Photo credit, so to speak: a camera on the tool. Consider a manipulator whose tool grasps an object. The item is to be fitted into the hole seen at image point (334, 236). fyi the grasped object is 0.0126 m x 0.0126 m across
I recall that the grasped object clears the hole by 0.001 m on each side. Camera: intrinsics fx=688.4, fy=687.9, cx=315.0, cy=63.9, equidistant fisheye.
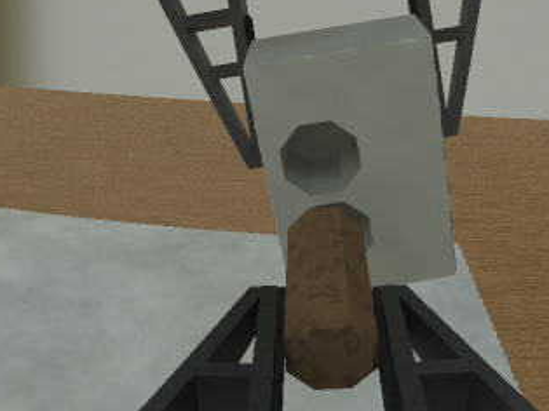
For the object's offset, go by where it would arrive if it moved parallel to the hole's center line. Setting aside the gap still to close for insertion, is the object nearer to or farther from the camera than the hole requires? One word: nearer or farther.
nearer
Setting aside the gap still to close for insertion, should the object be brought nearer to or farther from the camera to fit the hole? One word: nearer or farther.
farther
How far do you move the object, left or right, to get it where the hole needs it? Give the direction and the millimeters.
2 mm right
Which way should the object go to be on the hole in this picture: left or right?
right
